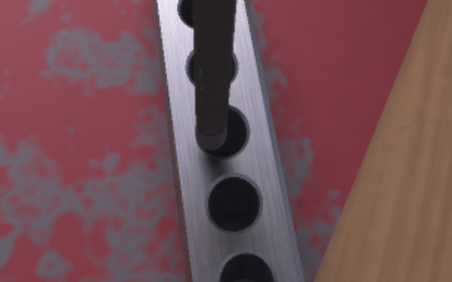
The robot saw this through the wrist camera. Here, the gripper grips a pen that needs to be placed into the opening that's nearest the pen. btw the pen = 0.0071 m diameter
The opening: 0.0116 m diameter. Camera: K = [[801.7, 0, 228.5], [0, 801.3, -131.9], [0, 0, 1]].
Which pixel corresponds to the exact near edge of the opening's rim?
[223, 156]
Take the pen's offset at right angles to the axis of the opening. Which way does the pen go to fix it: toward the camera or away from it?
Away from the camera, 2 mm.
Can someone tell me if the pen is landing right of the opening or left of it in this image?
It's landing left of it.
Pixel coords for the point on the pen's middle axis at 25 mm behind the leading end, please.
[212, 99]
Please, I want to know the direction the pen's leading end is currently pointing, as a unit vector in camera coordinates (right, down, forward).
[-0.03, 0.58, 0.82]
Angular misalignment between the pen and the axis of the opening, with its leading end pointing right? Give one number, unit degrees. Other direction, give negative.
-1.5
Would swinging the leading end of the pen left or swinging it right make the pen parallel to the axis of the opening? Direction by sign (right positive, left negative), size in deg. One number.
+1.5
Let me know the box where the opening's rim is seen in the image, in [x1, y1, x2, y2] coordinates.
[197, 107, 247, 156]
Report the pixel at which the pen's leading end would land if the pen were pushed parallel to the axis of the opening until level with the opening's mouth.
[211, 138]
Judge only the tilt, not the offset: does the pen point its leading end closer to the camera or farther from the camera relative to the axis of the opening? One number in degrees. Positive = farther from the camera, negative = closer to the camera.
0.0
